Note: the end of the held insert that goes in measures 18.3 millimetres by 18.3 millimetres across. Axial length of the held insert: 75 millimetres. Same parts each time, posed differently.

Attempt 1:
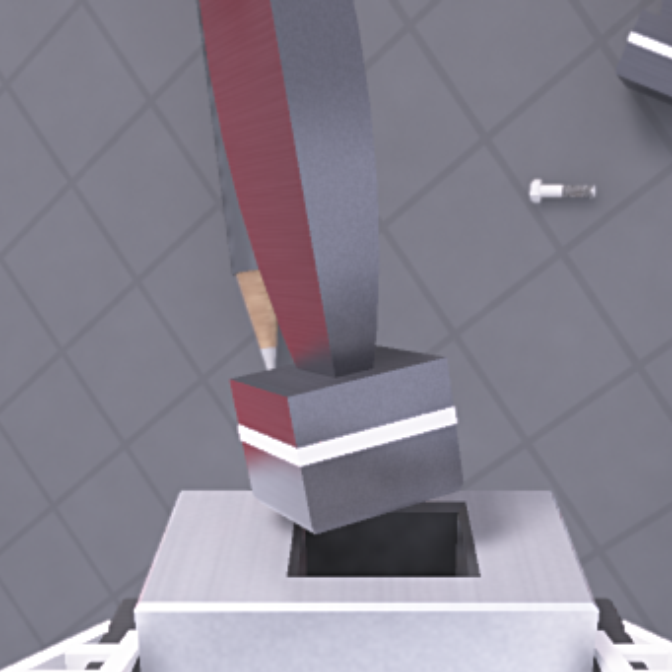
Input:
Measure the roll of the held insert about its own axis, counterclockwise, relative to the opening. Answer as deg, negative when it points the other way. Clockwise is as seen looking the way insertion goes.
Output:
26
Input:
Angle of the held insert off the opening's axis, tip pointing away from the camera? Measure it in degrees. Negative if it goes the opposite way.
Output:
-6
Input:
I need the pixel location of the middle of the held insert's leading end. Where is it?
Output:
(355, 496)
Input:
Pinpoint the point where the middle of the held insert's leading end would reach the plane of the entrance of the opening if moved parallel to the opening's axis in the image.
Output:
(355, 536)

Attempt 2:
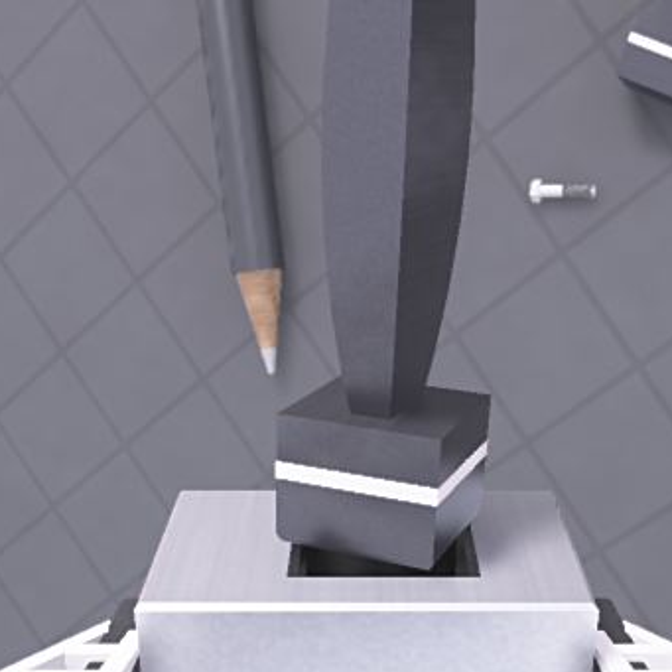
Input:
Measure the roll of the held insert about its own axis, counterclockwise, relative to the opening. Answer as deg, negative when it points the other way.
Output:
-22
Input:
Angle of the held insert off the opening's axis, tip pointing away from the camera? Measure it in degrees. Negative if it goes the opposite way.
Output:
-2
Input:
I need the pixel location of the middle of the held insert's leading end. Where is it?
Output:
(382, 527)
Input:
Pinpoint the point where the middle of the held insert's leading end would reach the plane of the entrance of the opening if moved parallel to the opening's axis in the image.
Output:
(382, 536)

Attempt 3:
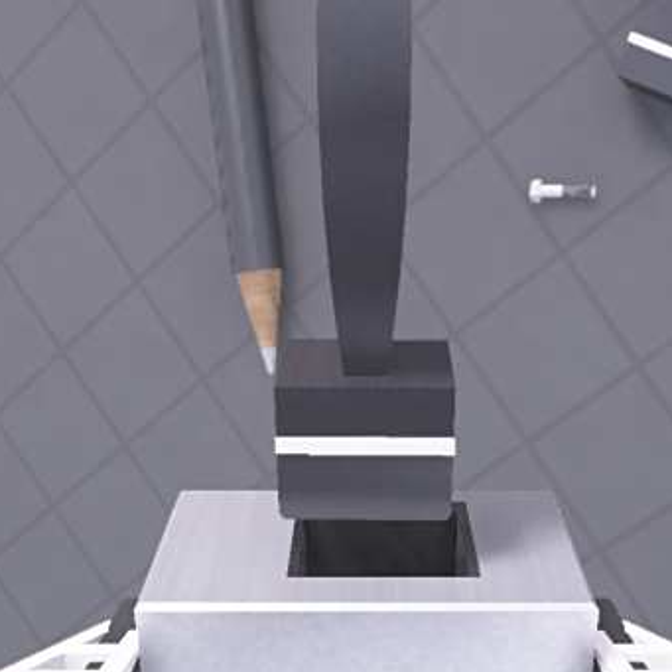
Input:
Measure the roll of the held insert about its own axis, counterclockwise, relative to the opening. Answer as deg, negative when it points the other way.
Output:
-1
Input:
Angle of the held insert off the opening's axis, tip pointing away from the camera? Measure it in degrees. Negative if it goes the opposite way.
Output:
0
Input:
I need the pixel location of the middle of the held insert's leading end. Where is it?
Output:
(366, 488)
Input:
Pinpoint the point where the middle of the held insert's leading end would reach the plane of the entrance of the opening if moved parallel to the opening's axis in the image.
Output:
(366, 536)

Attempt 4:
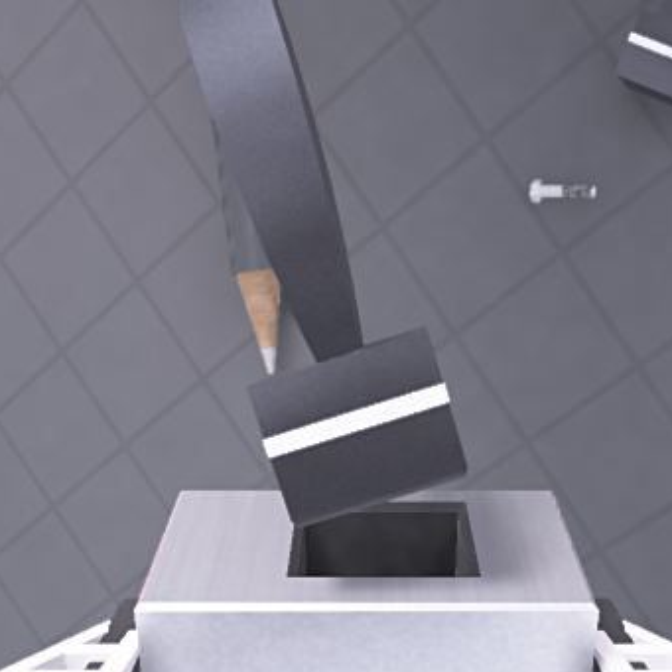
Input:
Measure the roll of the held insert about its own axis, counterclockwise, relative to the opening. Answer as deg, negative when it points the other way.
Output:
0
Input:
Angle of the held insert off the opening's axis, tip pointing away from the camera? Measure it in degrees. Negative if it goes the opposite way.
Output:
-13
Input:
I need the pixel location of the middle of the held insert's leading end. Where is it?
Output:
(383, 488)
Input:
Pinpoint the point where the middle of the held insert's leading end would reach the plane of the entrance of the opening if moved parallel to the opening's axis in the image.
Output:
(382, 563)

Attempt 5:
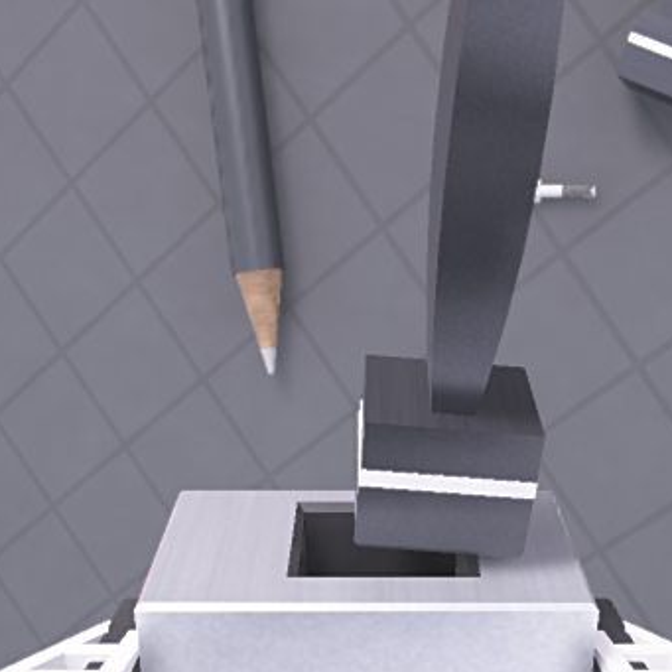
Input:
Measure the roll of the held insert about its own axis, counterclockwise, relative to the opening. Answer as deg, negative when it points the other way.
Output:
0
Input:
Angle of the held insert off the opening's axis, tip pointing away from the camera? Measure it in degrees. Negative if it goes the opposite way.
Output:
6
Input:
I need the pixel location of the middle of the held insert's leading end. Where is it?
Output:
(433, 512)
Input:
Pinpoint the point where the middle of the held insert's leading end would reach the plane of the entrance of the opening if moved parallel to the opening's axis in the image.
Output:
(433, 538)
